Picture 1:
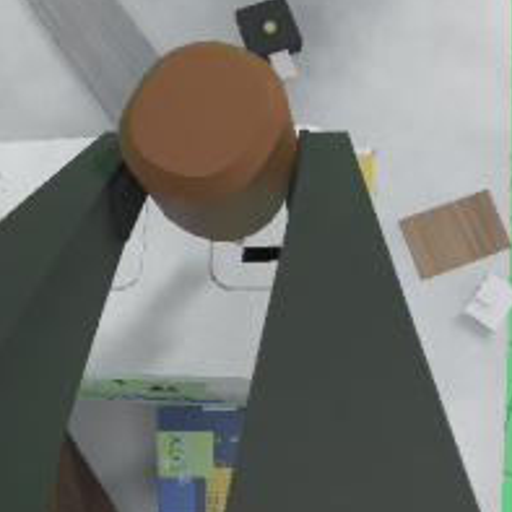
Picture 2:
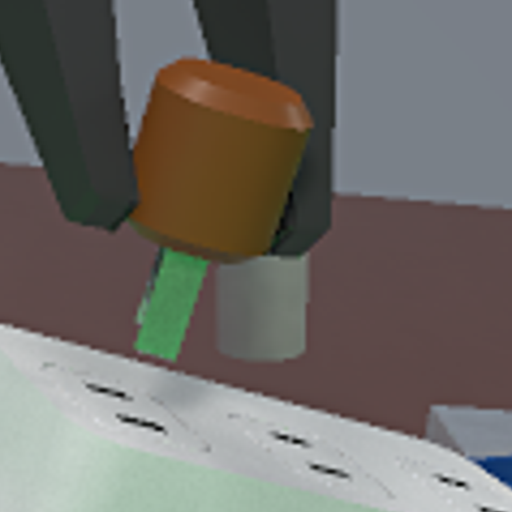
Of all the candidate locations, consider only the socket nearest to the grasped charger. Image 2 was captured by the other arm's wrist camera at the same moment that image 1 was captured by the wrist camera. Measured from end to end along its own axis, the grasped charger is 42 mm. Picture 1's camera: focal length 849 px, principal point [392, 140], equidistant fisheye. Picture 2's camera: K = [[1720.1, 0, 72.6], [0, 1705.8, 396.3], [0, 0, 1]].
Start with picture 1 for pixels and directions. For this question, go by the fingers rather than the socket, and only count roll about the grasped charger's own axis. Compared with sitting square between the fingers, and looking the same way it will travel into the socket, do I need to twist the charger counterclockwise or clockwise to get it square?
counterclockwise

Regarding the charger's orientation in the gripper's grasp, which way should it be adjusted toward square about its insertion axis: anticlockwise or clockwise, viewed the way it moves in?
Anticlockwise

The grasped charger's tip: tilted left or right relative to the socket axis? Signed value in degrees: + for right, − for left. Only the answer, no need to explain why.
-7.7

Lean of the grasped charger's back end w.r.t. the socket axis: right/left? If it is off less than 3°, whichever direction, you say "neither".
right

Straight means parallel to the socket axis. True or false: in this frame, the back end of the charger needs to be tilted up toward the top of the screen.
False

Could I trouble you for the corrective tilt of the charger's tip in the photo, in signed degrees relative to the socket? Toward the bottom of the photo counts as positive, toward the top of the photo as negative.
-4.3°

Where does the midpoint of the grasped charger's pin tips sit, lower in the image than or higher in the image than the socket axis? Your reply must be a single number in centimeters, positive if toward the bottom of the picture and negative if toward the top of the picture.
0.0

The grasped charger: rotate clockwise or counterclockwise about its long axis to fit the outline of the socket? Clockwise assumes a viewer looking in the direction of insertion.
counterclockwise

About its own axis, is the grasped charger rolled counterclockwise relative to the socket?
no
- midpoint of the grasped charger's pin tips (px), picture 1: [244, 207]
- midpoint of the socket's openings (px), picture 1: [262, 222]
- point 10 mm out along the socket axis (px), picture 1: [247, 209]
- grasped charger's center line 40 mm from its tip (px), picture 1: [200, 114]
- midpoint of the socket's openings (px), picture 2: [124, 407]
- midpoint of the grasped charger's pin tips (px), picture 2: [154, 340]
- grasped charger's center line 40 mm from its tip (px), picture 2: [236, 91]
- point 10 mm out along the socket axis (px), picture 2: [149, 348]
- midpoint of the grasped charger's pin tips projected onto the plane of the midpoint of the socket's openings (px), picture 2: [126, 407]
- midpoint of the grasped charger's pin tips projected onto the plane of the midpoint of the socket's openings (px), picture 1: [261, 222]
